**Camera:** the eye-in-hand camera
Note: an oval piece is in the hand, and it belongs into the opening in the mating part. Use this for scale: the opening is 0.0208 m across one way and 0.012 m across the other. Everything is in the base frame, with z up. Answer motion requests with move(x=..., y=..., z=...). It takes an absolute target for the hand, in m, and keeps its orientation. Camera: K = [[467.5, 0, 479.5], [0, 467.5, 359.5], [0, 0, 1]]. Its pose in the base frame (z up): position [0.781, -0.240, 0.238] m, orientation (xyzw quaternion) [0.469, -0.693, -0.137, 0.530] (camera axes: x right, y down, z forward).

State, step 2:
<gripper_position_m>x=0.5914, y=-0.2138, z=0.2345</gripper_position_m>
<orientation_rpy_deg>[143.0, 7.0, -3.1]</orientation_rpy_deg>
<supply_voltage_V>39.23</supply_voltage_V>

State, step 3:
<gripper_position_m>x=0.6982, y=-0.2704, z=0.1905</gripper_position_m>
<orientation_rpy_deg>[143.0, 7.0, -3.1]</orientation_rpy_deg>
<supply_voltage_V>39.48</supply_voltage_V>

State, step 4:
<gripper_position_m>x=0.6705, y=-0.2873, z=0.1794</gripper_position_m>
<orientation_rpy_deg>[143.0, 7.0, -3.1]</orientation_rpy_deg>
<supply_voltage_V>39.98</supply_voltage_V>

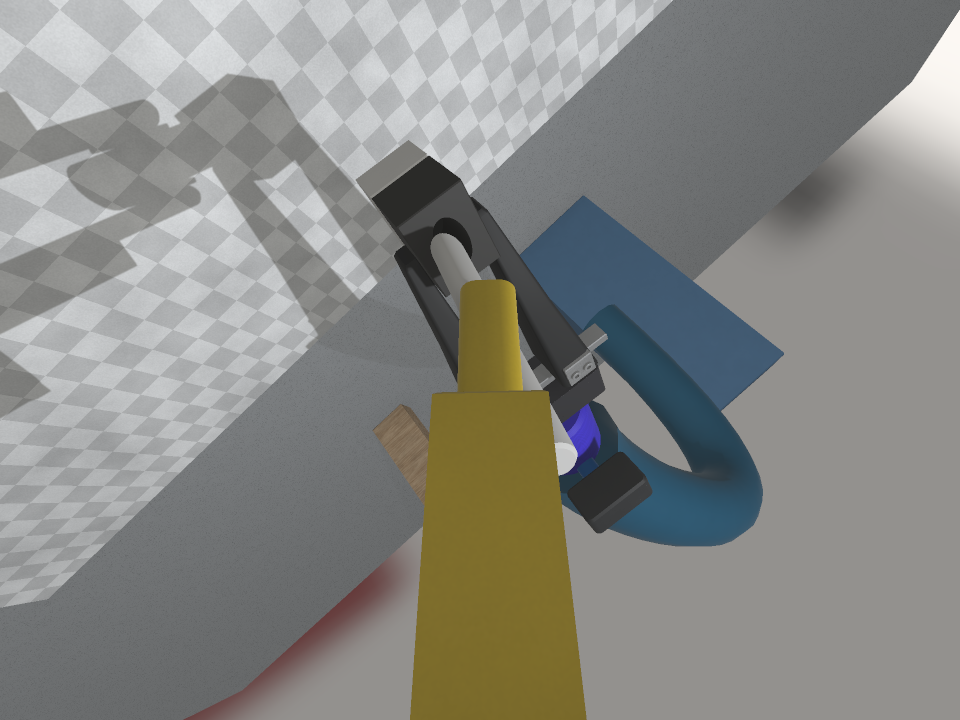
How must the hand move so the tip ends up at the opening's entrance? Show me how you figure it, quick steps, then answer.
Now at x=0.6705, y=-0.2873, z=0.1794
Move by x=-0.0005, y=-0.0040, z=-0.0030
x: 0.6705 - 0.0005 = 0.6700
y: -0.2873 - 0.0040 = -0.2913
z: 0.1794 - 0.0030 = 0.1764
So: move(x=0.6700, y=-0.2913, z=0.1764)
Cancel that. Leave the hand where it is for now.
move(x=0.6705, y=-0.2873, z=0.1794)
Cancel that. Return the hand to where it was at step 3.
move(x=0.6982, y=-0.2704, z=0.1905)
